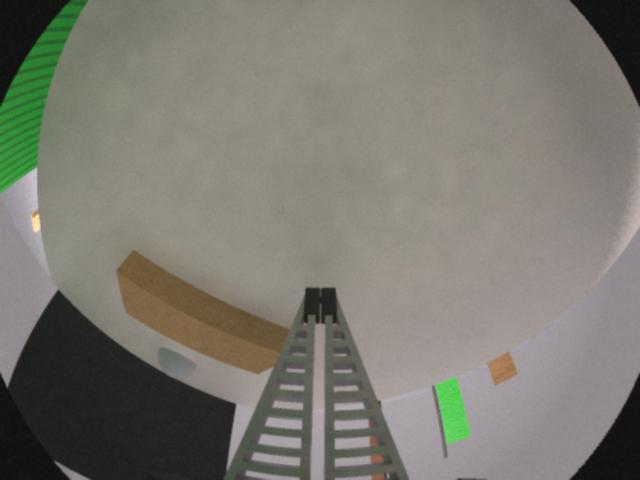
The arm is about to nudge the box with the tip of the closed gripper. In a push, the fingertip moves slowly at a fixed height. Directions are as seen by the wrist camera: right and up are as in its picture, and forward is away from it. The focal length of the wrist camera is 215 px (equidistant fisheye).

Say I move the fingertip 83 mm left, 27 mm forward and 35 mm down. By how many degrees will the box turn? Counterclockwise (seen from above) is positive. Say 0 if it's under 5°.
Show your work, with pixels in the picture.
The push goes from [320, 292] to [208, 323].
In the picture, it goes mostly left.
The center of mass is at [199, 325].
The push's line passes through the center of mass.
Pushing left, through the center of mass, slides it with almost no turn.
Answer: 0
